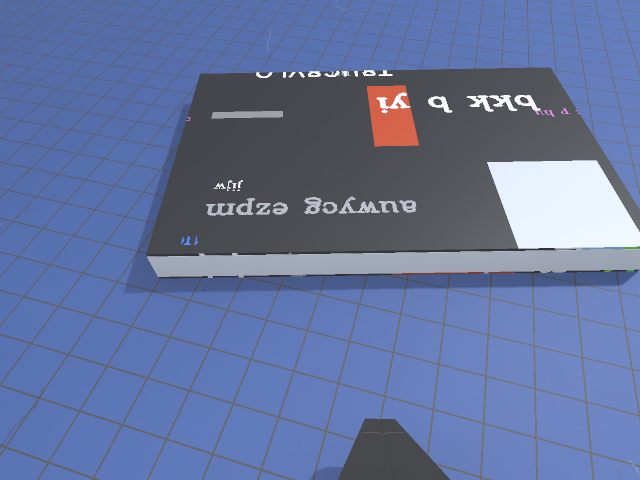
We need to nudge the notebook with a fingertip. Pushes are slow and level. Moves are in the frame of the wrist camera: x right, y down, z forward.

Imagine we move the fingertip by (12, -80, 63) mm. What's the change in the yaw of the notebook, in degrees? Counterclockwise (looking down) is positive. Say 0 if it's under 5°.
0
